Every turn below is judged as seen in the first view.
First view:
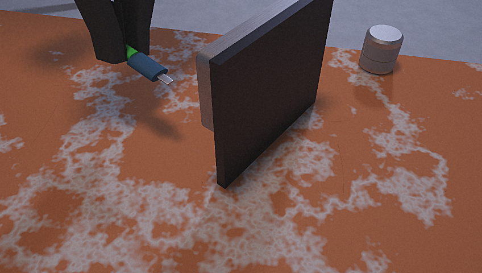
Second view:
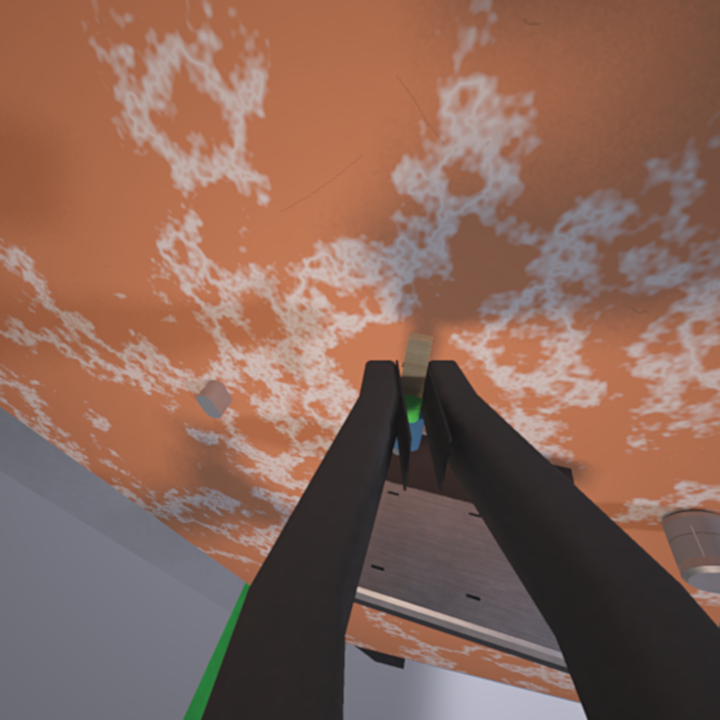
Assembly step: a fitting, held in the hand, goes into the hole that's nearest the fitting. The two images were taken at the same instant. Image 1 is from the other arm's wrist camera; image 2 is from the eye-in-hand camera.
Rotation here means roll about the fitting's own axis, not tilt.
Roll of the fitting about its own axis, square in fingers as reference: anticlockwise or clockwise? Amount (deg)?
16° anticlockwise
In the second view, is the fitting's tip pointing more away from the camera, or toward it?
Away
